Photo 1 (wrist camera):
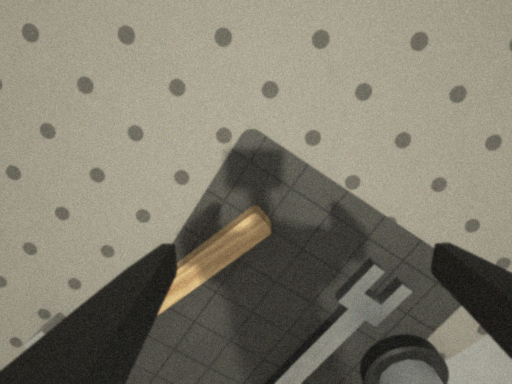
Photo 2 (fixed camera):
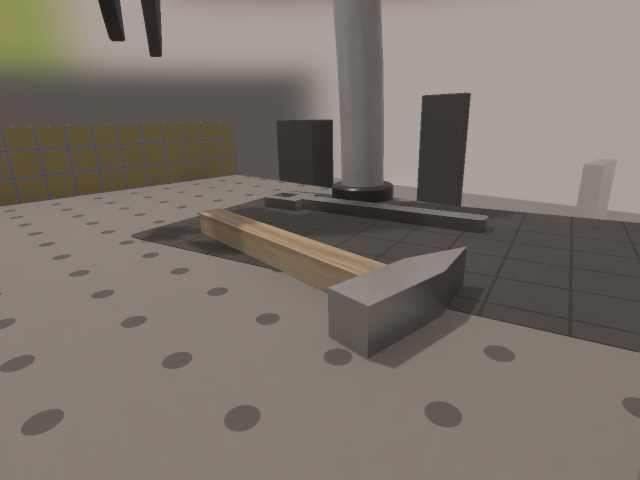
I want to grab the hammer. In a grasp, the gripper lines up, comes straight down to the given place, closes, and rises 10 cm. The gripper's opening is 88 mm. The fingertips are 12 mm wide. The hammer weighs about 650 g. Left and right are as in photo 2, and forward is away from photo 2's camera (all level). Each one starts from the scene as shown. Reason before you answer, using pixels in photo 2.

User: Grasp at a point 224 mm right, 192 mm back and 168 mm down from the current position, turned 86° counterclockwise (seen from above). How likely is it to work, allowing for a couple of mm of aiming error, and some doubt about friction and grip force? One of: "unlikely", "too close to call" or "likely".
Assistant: Open fingertips: [330, 283] and [470, 282]
Their height above the table: 13 mm
Way in: clear.
The fingers overlap it by 16 mm from their tips.
They meet a corner or a slope.
That's too steep for friction to hold.
Answer: unlikely

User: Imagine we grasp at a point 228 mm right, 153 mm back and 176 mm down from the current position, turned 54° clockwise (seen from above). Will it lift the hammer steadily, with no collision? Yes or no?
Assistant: Open fingertips: [350, 287] and [431, 257]
Their height above the table: 5 mm
Way in: a finger hits the hammer at [355, 266].
Answer: No
